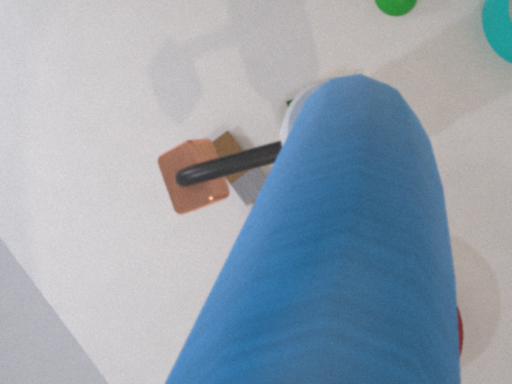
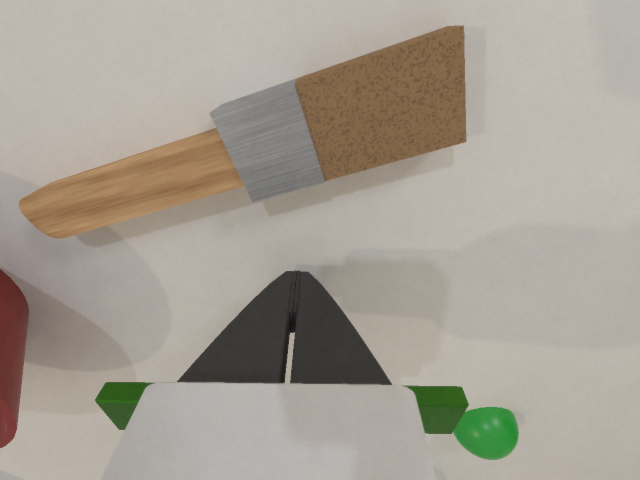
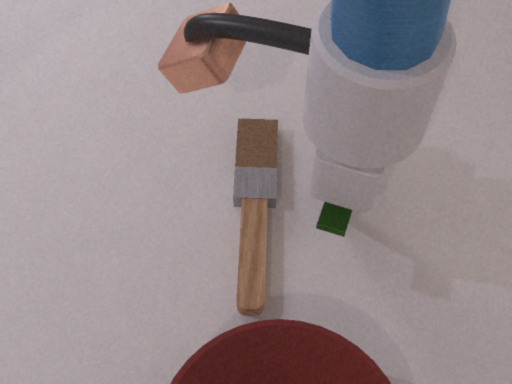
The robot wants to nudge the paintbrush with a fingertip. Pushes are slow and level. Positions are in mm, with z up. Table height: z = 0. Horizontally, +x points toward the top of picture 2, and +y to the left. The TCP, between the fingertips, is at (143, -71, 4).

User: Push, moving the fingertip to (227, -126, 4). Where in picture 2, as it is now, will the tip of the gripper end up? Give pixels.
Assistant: (469, 71)

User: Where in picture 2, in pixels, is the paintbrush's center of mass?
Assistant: (242, 152)

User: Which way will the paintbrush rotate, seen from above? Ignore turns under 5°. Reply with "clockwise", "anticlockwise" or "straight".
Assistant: anticlockwise

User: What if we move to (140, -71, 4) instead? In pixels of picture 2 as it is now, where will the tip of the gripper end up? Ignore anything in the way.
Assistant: (297, 286)
